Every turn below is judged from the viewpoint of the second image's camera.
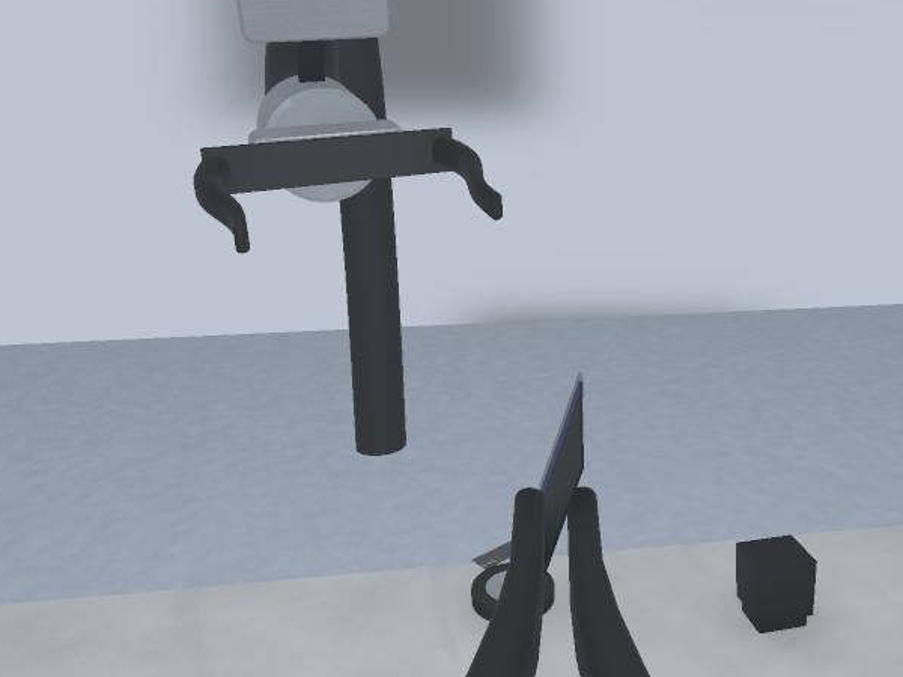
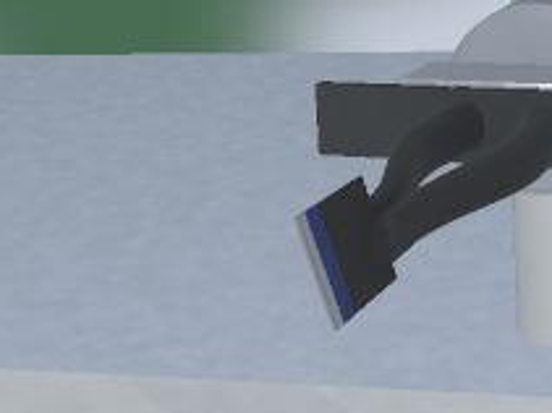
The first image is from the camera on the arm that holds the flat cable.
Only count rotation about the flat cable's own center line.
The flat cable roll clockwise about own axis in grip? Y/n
no
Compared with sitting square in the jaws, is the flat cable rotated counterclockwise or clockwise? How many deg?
18 degrees counterclockwise
